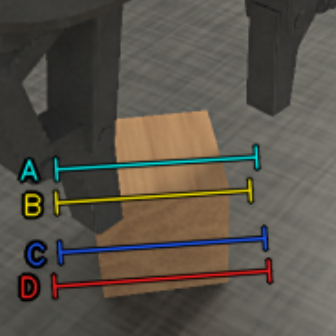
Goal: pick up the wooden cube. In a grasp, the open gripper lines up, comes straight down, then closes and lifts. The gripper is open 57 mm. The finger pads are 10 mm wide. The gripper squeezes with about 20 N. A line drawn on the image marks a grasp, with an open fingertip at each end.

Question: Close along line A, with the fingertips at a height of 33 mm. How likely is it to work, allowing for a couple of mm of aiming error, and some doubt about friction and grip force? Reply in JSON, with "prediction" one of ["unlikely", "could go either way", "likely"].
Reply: {"prediction": "likely"}
